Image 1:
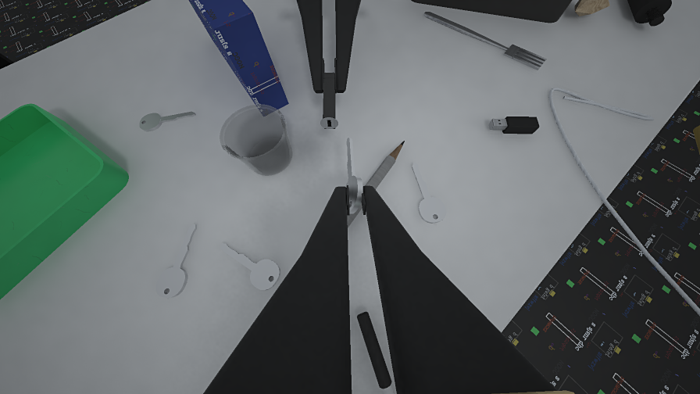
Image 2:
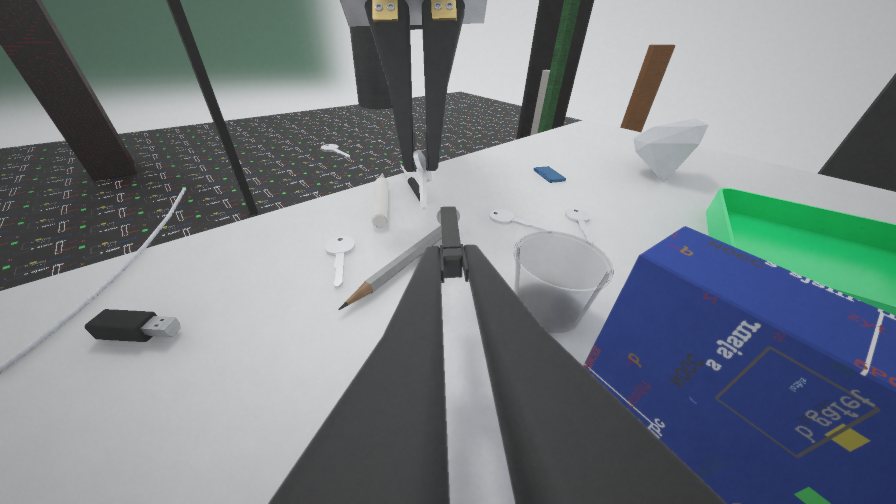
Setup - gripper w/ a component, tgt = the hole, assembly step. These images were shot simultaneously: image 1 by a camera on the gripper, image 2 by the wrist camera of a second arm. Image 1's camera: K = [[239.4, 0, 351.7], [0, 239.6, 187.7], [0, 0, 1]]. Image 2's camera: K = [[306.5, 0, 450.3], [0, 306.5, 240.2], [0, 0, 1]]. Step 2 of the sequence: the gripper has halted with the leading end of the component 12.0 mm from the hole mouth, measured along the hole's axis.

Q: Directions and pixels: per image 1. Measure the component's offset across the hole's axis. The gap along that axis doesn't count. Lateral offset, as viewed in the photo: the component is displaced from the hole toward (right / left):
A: Right

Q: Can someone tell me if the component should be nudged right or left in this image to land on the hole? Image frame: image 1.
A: It should be nudged left.

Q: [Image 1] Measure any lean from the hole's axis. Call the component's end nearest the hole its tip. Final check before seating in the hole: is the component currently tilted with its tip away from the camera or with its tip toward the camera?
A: It is tilted with its tip 9.7° away from the camera.

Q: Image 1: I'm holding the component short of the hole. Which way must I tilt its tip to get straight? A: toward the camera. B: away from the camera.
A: A

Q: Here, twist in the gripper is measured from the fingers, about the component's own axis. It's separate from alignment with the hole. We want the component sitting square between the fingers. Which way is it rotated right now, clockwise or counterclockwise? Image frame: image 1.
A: Right now it's rotated clockwise, by 23.1°.

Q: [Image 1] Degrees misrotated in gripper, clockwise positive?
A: +23.1°

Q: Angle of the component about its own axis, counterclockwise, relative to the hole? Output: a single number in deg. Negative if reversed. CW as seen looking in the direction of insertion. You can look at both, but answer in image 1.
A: -23.2

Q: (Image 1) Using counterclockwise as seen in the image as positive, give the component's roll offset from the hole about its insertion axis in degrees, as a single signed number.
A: -23.2

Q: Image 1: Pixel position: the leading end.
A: [348, 138]

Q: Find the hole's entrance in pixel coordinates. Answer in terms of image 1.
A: [329, 123]

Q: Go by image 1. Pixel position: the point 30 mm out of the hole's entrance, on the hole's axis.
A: [328, 161]

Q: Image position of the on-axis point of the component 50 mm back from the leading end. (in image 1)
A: [353, 203]

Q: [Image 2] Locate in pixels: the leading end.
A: [424, 208]

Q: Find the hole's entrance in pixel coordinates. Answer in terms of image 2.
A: [448, 216]

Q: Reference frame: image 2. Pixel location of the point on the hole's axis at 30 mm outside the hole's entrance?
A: [446, 191]

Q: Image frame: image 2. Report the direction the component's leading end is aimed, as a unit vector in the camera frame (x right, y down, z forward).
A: [0.08, 0.70, -0.70]

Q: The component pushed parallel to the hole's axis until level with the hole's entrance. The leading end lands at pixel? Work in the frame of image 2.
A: [423, 219]

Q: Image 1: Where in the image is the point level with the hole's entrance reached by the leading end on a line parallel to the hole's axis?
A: [348, 124]

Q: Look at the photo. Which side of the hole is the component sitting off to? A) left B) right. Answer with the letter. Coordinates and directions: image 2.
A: A

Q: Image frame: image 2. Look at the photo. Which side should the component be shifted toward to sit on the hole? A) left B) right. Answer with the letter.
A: B
